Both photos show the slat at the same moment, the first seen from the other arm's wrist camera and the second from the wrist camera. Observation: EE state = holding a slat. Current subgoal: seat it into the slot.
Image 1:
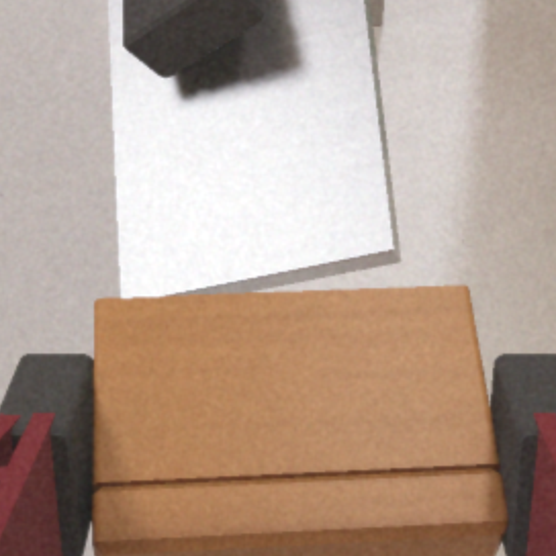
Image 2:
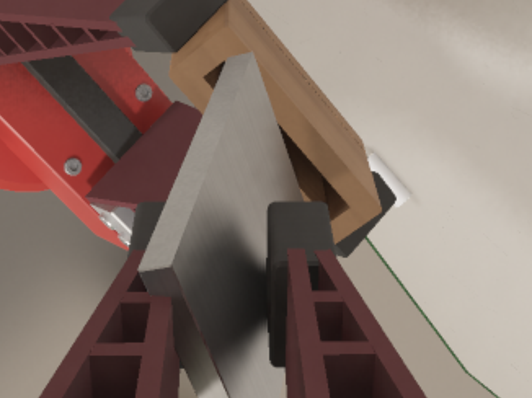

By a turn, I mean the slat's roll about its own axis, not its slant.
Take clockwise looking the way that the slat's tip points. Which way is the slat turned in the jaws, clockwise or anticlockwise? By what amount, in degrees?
anticlockwise, 19 deg

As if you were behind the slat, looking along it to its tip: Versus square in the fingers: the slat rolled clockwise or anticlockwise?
anticlockwise

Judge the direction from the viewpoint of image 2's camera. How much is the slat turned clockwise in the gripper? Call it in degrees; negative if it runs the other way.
-19
